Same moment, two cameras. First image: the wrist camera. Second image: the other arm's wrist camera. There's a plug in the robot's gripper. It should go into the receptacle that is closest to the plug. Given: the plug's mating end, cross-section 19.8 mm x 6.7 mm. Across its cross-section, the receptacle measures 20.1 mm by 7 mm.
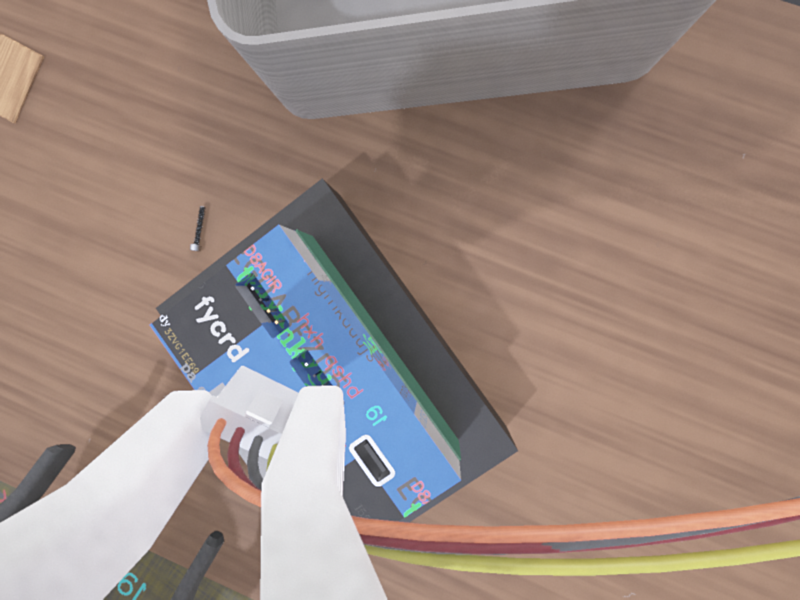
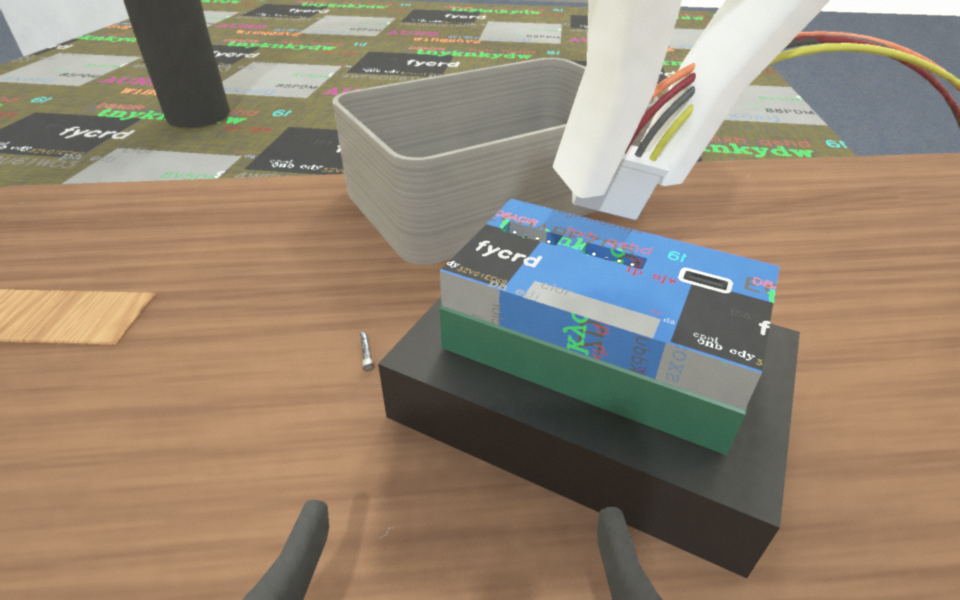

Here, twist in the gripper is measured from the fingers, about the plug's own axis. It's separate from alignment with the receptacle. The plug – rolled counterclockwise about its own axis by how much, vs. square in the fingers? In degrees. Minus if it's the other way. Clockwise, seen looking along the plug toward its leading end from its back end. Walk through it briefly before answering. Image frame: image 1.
Across its leading end, its midline runs from [236, 375] to [307, 409]
Square in the fingers, that would run from [233, 394] to [311, 391]
So it's rolled about 32° clockwise
Answer: -32
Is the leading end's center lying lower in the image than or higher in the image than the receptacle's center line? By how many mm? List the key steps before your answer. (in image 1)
Leading end at [272, 392], receptacle at [316, 382]
Gap along the axis ≈ 18.6 mm
Pushed straight in, it lands at [297, 377]
Its miss has a component of 4.8 px up in the image
Scale that way ≈ 3.33 px/mm
Offset = 4.8 / 3.33 = 1.4 mm
Answer: Higher, 1.4 mm
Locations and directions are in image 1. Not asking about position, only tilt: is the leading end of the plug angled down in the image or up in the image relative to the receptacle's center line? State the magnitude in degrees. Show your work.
Leading end at [272, 392]
10 mm back along its center line: [261, 413]
If it were straight, that would be at [255, 403]
The difference has a component of 10.8 px down in the image
At about 4.28 px/mm, that's 10.8 / 4.28 = 2.5 mm
Its back end leans asin(2.5 / 10) = 14° that way, so its leading end points up in the image
Answer: Up, 14 degrees
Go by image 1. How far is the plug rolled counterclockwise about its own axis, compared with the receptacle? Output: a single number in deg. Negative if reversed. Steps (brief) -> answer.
Across its leading end, its midline runs from [236, 375] to [307, 409]
Matched to the receptacle, that would run from [245, 364] to [297, 419]
So it's rolled about 23° counterclockwise
Answer: 23
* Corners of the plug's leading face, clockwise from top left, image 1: [242, 364], [313, 399], [301, 419], [230, 385]
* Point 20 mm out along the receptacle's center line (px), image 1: [293, 400]
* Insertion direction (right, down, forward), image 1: [0.10, -0.04, 0.99]
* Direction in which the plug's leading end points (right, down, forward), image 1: [-0.03, -0.29, 0.96]
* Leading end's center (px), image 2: [604, 205]
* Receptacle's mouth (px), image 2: [613, 255]
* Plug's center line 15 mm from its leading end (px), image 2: [625, 164]
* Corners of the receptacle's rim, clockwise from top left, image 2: [587, 241], [647, 258], [642, 269], [579, 252]
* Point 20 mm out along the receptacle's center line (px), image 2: [624, 199]
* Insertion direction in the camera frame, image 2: [-0.01, 0.78, 0.62]
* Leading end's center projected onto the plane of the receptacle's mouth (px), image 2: [595, 257]
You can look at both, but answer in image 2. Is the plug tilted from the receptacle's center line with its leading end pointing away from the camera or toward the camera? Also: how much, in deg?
Away, 6 degrees
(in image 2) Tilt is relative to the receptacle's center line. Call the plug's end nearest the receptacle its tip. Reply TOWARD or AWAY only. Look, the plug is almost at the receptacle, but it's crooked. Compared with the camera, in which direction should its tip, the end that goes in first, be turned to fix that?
TOWARD
